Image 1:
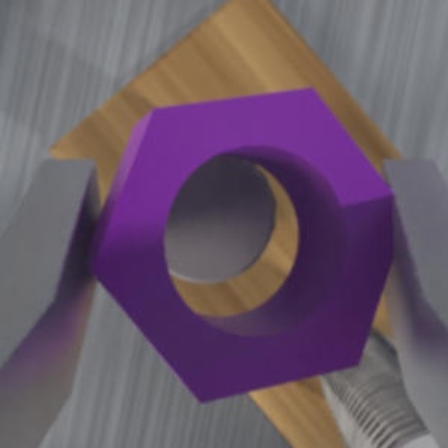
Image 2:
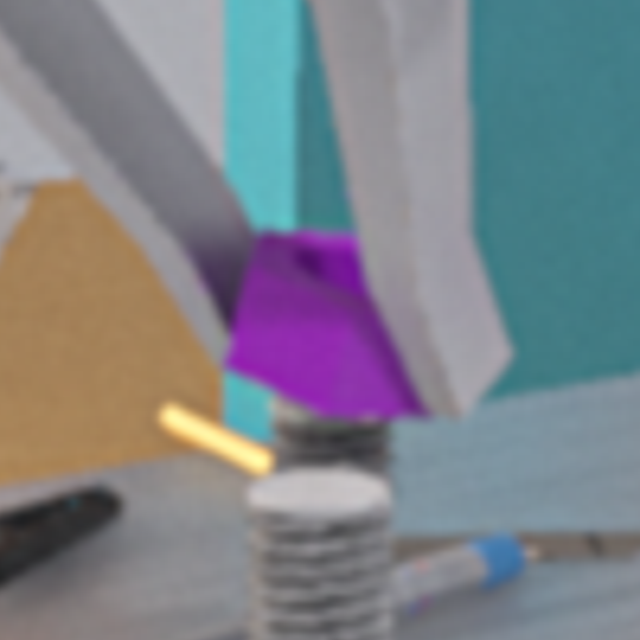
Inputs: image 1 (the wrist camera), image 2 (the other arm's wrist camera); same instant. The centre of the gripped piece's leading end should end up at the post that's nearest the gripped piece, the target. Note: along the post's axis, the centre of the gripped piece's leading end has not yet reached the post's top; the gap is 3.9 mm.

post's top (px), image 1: (205, 214)
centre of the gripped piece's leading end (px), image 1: (222, 235)
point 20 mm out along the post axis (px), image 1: (195, 226)
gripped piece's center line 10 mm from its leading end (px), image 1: (247, 238)
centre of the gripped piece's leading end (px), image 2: (333, 374)
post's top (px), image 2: (331, 400)
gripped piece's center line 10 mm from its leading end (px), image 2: (352, 299)
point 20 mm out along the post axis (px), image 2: (333, 240)
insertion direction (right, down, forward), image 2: [-0.04, 0.97, 0.22]
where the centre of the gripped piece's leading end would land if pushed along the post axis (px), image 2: (332, 405)
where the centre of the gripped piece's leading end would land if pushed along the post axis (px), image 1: (223, 232)

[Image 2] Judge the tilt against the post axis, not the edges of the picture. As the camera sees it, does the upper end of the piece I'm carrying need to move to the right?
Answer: No

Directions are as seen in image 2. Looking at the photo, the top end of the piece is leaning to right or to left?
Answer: right

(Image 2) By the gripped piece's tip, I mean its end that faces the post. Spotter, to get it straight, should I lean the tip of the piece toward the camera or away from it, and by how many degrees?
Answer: Toward the camera, 8°

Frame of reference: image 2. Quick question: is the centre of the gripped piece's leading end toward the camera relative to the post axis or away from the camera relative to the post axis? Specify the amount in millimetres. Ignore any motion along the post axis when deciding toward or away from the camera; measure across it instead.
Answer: 2.8 mm toward

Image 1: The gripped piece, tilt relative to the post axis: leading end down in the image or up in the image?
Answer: down
